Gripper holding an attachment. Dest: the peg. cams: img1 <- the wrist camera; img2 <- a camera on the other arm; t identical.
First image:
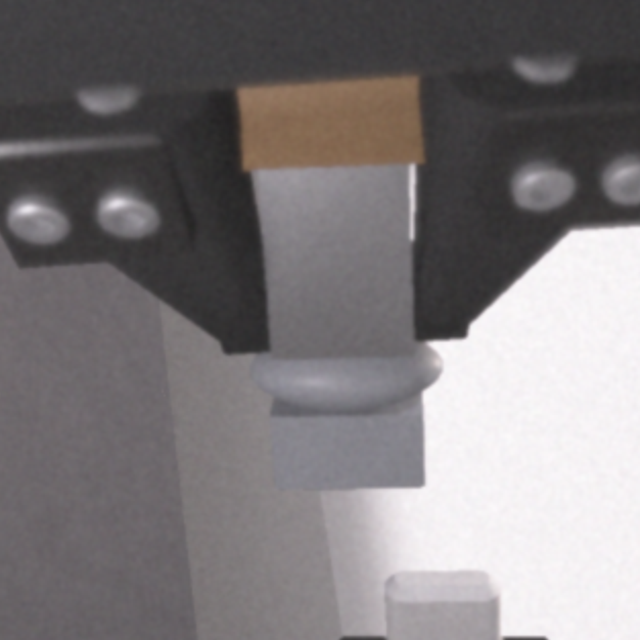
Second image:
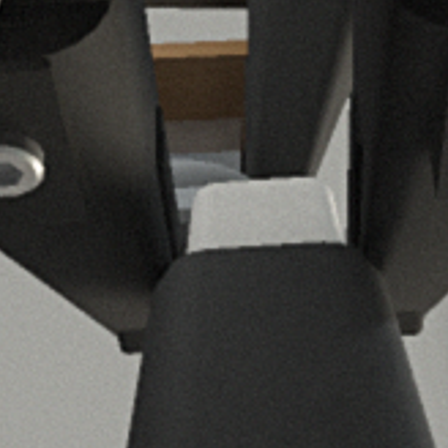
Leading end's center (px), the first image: (351, 470)
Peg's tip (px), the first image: (442, 577)
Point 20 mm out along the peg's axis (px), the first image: (438, 452)
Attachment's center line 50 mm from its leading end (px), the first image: (335, 124)
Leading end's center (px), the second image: (167, 251)
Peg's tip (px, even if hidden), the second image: (262, 201)
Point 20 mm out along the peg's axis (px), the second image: (259, 155)
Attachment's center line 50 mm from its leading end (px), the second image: (188, 168)
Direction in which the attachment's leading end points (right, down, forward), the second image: [0.00, 0.25, -0.97]
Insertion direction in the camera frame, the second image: [0.02, 0.32, -0.95]
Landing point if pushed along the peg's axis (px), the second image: (162, 283)
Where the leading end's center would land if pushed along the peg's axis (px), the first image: (355, 536)
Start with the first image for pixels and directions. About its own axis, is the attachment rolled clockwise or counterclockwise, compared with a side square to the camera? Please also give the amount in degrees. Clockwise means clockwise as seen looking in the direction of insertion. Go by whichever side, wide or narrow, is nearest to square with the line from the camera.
Clockwise, 3.0°
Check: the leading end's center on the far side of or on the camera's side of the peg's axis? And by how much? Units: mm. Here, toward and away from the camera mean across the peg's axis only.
Far side, 9.7 mm
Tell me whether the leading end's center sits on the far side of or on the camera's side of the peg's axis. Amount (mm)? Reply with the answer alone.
Far side, 9.7 mm
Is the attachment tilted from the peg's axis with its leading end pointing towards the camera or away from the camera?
Towards
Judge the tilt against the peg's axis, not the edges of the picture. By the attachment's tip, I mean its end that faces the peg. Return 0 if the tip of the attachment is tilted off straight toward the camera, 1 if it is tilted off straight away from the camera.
0
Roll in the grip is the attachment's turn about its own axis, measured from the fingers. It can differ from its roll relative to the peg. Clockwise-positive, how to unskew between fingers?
-3.4°
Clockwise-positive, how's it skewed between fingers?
+3.4°
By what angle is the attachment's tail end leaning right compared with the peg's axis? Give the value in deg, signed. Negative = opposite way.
+0.9
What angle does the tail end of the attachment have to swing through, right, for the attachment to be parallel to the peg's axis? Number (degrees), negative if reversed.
-0.9
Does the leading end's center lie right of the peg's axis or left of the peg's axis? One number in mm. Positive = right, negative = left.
-12.1
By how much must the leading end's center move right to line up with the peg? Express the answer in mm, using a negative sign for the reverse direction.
+12.1
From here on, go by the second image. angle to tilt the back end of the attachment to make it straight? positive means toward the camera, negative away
+3.9°
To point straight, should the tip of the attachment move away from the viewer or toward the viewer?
away
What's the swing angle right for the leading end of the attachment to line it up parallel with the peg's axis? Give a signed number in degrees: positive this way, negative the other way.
+1.3
